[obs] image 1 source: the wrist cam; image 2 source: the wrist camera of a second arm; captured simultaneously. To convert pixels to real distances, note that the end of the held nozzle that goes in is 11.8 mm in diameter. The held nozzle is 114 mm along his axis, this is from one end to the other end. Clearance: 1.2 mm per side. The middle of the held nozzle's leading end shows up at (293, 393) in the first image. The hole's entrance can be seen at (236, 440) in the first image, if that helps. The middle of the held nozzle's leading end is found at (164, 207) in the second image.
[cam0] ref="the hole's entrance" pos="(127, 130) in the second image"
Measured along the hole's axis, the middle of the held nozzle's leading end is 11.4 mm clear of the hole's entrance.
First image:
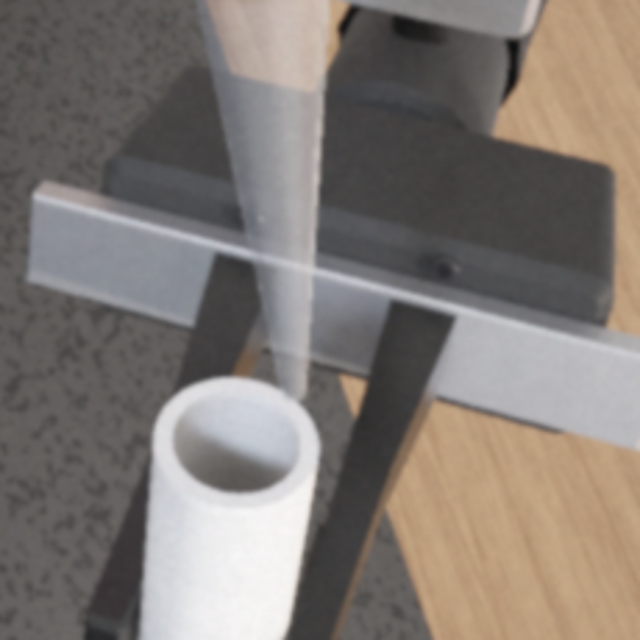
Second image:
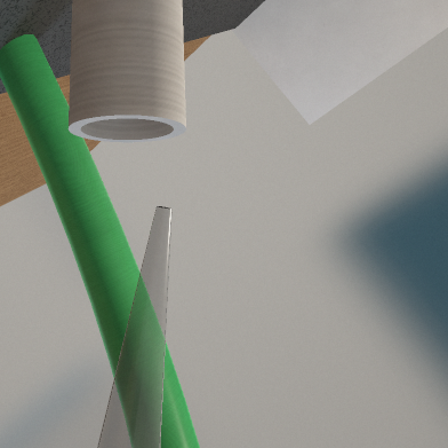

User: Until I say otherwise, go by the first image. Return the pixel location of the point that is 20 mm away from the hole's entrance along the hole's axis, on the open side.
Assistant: (253, 307)
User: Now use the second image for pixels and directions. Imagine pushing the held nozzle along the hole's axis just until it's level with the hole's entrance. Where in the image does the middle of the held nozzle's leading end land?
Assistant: (162, 132)
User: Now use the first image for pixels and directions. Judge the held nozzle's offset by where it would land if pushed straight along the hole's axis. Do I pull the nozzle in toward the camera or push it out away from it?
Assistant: Push it out away from the camera, 3 mm.
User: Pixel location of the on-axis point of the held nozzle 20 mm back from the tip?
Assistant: (281, 240)
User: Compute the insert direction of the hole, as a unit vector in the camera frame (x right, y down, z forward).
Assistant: [-0.09, 0.82, 0.56]
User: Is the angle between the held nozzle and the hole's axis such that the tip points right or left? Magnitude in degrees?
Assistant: 9° right
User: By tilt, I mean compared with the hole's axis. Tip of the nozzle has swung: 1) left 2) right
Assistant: 2
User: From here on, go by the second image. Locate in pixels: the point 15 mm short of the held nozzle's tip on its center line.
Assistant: (148, 313)
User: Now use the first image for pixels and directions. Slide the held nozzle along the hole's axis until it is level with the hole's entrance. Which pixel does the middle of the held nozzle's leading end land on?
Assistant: (282, 466)
